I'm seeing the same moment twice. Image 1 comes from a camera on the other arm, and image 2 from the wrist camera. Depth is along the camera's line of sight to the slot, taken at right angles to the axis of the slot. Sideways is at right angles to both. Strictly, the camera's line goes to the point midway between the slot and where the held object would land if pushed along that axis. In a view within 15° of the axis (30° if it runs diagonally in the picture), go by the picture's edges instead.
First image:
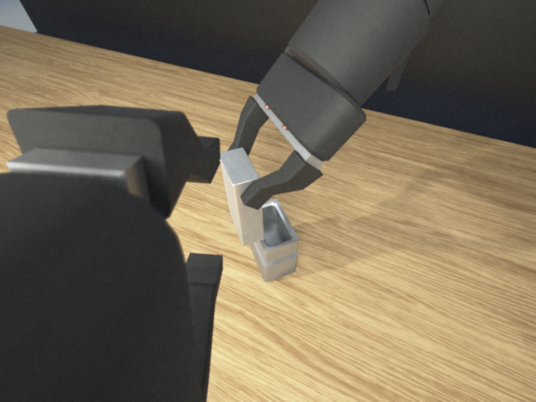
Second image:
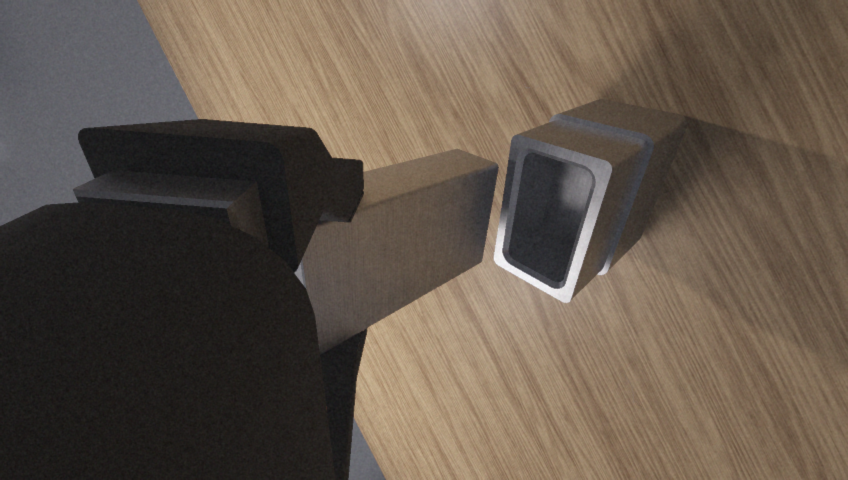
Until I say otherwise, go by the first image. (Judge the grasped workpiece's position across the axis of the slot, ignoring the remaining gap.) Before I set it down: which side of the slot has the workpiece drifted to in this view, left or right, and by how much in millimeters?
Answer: Left, 25.8 millimeters

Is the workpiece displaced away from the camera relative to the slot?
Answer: No

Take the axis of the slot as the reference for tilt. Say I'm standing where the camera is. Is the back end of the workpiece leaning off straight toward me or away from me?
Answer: Away

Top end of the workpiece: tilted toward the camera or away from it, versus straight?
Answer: Away

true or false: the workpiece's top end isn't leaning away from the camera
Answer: false
